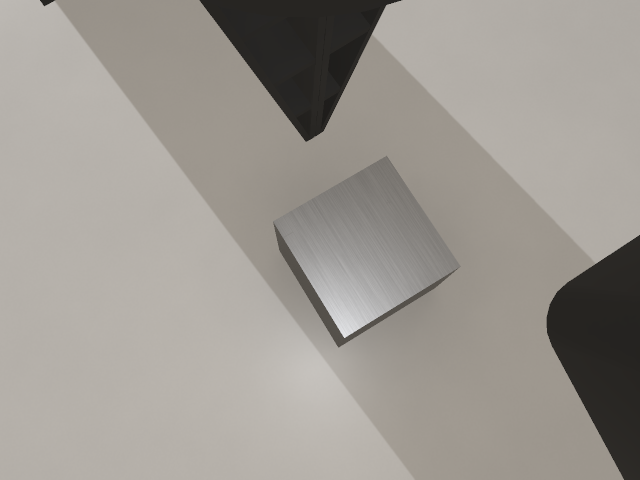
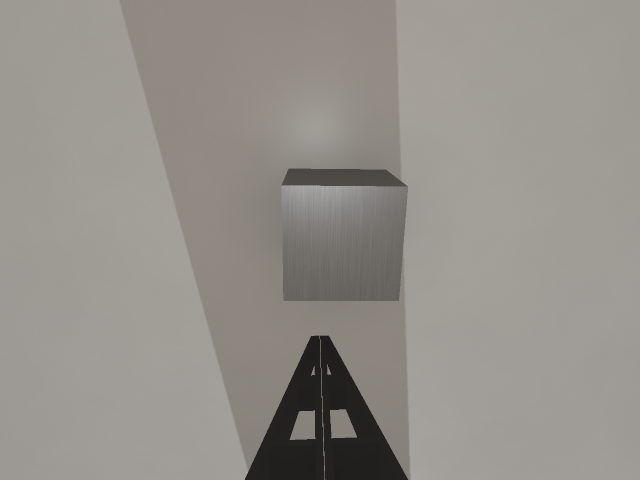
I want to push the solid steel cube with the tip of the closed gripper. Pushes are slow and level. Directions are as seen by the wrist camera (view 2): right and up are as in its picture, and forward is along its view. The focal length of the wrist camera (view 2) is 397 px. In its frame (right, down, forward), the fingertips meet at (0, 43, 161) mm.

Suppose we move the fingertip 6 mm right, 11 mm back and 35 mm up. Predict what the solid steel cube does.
It slides along with almost no turn.

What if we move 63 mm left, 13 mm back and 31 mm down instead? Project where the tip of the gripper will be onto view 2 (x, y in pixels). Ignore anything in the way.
(152, 438)
